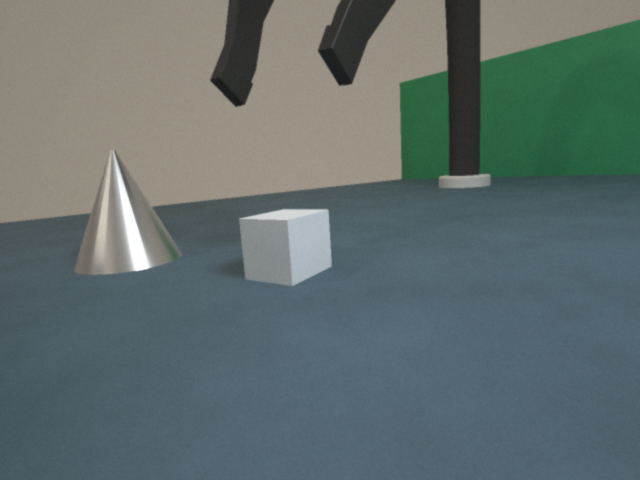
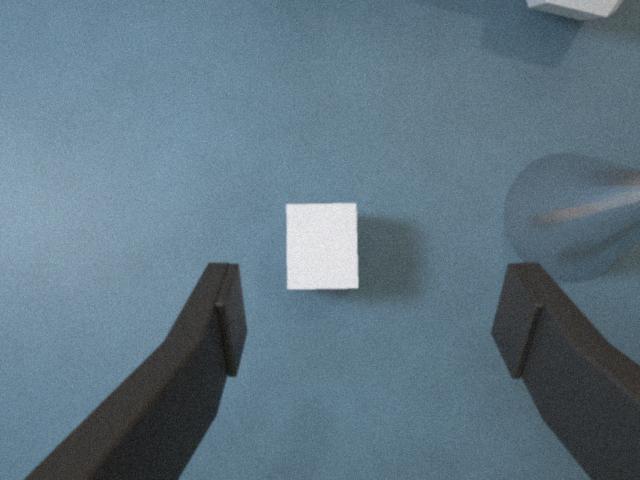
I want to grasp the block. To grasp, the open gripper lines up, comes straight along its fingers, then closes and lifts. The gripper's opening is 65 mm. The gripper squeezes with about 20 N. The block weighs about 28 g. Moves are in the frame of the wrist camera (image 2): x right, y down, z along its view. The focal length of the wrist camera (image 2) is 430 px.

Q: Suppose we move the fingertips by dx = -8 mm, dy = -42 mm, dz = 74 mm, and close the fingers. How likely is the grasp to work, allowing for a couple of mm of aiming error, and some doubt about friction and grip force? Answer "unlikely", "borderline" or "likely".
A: borderline

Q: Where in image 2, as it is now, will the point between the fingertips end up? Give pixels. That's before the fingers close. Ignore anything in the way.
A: (332, 177)
